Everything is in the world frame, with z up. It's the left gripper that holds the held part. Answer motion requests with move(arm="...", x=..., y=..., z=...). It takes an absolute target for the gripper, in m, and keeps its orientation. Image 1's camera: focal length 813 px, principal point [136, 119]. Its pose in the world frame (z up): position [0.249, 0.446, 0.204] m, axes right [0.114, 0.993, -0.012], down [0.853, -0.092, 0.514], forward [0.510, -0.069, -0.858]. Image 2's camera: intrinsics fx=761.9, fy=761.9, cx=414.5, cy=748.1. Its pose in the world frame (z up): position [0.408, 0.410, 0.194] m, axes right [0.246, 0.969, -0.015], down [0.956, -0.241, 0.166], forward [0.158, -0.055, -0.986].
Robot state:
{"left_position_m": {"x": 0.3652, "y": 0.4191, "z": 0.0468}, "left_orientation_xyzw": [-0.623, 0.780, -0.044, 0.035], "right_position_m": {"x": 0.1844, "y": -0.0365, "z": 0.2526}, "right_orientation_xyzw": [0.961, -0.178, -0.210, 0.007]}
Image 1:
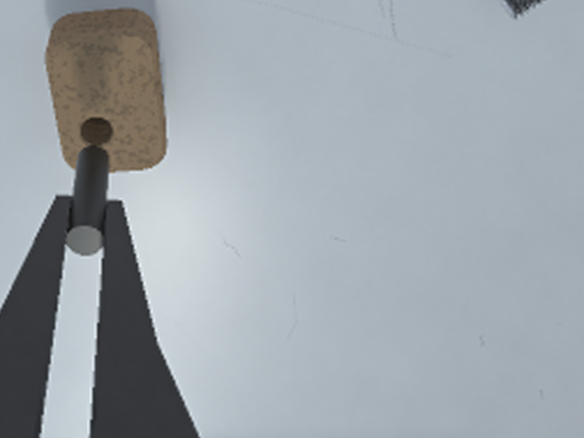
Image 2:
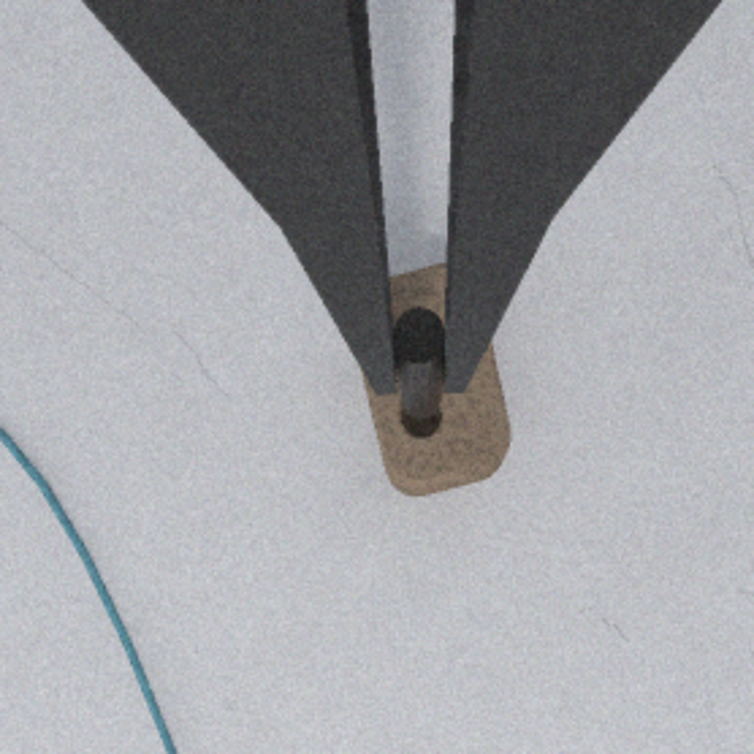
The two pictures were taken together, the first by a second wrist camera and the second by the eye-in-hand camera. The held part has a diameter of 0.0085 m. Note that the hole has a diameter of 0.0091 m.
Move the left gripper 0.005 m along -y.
move(arm="left", x=0.3652, y=0.4141, z=0.0468)
